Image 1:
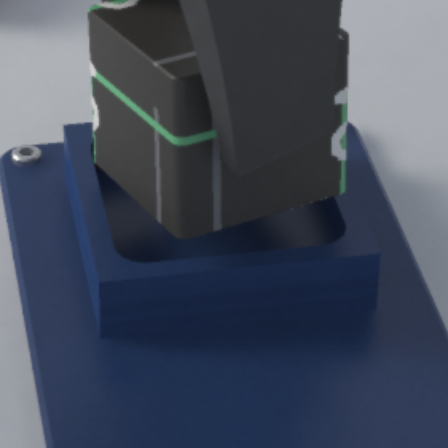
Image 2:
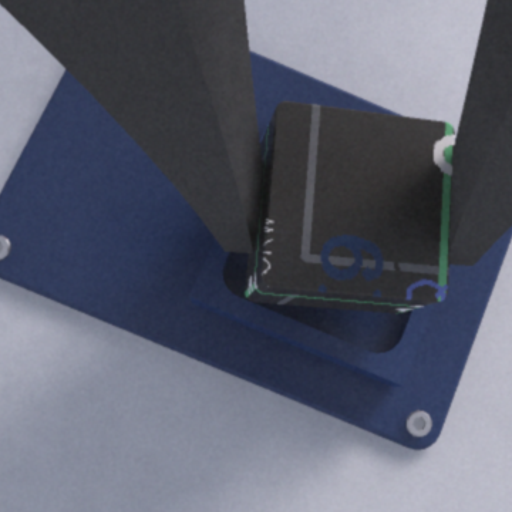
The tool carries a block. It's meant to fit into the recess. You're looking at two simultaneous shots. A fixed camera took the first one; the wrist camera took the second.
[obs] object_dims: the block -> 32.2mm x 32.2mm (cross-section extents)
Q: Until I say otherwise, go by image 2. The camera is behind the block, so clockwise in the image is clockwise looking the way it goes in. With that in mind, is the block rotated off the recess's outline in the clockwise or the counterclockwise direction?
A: It's rotated off in the counterclockwise direction.
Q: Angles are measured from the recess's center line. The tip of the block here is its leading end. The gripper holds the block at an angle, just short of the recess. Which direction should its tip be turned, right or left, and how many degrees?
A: Right, 6 degrees
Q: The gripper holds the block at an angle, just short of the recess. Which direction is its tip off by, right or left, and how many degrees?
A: Left, 6 degrees
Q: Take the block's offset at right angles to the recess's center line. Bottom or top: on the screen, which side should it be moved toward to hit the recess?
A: bottom
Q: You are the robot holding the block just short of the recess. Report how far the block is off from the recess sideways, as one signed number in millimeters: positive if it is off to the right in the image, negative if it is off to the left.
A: -2 mm
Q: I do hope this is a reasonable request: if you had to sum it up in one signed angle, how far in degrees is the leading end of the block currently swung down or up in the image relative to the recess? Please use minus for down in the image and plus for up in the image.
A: +2°
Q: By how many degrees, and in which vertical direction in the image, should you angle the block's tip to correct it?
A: 2° down
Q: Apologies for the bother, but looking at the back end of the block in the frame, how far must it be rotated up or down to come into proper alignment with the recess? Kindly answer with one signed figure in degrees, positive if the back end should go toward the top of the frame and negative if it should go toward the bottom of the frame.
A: +2°
